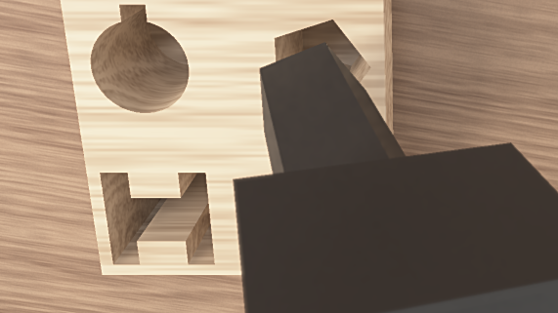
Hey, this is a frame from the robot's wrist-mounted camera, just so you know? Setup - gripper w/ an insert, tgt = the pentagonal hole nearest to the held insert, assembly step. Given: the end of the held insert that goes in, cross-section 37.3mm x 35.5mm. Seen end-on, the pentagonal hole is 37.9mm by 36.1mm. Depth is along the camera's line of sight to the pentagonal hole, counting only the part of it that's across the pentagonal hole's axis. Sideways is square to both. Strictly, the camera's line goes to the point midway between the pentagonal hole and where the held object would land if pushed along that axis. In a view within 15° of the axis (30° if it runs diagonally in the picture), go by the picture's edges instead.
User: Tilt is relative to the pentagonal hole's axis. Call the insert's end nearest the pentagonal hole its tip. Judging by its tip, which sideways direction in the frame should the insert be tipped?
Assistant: Right
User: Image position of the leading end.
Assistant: (309, 95)
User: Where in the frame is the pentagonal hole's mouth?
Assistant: (318, 67)
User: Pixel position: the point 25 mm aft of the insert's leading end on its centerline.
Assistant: (320, 125)
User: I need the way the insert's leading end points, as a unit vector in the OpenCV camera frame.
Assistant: [-0.29, -0.31, 0.91]
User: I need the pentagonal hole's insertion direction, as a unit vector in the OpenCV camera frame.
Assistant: [0.00, -0.29, 0.96]
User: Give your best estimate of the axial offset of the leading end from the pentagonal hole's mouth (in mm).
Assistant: 30.1 mm
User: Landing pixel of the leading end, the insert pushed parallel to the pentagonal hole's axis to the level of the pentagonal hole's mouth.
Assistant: (321, 68)
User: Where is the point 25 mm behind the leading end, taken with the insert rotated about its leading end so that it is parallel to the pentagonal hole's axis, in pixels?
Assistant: (296, 124)
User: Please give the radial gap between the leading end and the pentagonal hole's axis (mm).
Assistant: 1.1 mm
